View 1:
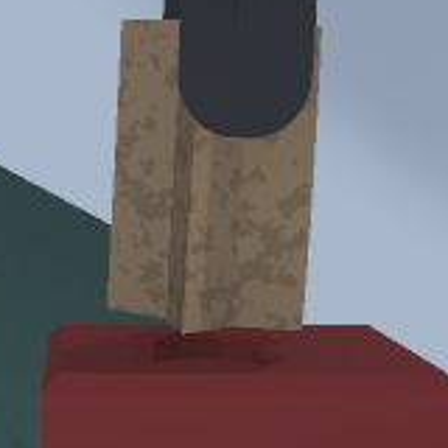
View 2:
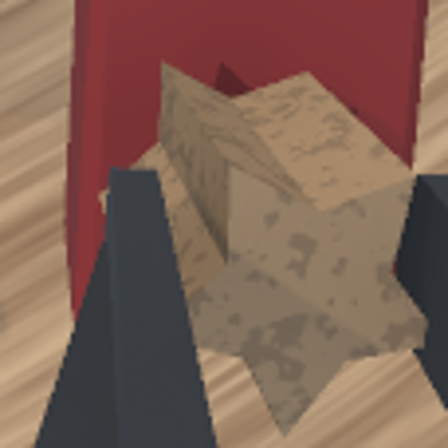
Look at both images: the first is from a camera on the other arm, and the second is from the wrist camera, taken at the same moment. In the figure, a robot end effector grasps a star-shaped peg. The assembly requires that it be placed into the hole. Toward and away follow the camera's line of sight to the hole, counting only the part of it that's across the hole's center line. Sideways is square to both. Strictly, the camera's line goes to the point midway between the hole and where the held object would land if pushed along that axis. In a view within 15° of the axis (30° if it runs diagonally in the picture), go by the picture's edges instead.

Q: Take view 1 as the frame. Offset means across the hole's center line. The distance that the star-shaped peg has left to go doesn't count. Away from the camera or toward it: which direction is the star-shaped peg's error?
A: Away from the camera.
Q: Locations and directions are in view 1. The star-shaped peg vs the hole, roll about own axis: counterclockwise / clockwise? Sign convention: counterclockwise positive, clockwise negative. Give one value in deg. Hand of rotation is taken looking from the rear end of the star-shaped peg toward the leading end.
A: 15
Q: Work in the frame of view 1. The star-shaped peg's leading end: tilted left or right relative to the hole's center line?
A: left
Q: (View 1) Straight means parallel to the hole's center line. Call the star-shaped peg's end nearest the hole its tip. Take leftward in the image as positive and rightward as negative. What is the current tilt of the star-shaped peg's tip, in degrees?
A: 2°
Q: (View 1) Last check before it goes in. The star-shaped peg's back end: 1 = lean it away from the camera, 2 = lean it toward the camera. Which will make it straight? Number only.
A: 1
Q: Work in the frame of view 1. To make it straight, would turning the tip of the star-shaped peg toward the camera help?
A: Yes
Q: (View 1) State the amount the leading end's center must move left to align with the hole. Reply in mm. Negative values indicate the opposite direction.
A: 2.0
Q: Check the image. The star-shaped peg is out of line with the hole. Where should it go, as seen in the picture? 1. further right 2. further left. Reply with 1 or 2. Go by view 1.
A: 2
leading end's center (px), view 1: (210, 313)
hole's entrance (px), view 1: (193, 346)
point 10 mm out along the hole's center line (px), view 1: (195, 262)
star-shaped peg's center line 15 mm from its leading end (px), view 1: (218, 191)
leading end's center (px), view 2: (222, 166)
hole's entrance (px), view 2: (251, 178)
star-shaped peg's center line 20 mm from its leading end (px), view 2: (265, 232)
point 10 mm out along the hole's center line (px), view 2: (267, 212)
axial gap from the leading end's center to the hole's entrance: 3.4 mm
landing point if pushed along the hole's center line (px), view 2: (217, 155)
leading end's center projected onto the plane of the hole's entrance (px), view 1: (209, 340)
